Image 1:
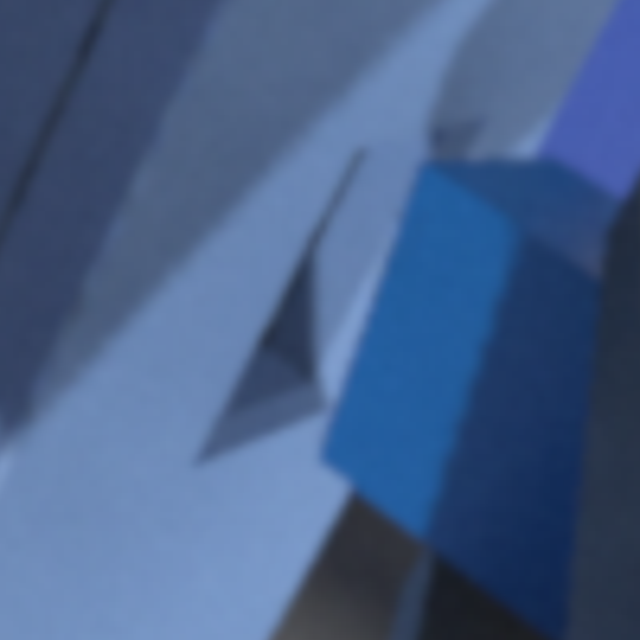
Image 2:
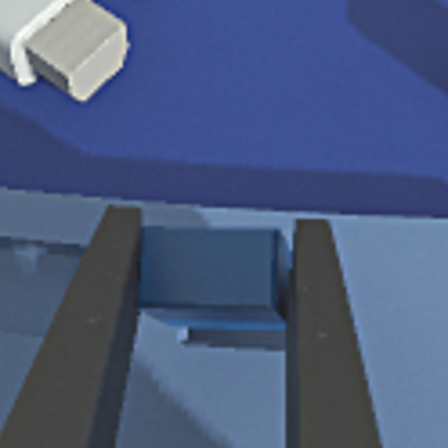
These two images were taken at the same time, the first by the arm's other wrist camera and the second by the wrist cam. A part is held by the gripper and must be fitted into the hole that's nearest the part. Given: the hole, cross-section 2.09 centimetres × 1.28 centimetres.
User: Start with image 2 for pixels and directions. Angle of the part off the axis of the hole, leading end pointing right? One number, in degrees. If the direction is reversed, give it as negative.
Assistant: 9
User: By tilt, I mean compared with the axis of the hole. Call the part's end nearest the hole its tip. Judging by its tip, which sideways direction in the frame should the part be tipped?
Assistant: Left
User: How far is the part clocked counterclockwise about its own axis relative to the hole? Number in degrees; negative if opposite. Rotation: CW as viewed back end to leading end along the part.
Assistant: 0
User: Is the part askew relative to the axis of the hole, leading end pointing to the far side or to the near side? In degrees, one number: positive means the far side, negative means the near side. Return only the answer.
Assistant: 13
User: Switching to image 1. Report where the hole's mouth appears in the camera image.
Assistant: (342, 289)
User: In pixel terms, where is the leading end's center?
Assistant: (426, 299)
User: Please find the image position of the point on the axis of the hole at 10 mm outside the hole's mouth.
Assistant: (463, 384)
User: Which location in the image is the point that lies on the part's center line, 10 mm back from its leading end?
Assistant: (541, 379)
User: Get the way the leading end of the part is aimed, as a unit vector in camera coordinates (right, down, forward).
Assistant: [-0.72, -0.45, 0.53]
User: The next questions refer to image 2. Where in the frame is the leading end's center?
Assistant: (234, 293)
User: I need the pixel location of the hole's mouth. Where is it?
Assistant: (251, 305)
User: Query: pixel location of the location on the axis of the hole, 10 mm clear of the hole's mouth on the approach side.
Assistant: (253, 284)
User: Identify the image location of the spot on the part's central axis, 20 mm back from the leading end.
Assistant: (211, 273)
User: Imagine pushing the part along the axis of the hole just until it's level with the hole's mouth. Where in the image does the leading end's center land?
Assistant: (233, 304)
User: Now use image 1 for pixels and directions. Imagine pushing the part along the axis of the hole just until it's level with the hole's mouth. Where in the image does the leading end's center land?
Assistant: (363, 250)
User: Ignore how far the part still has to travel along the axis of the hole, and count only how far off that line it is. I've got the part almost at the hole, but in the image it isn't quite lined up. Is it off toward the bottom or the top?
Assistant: top
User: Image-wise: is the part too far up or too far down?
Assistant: Too far up
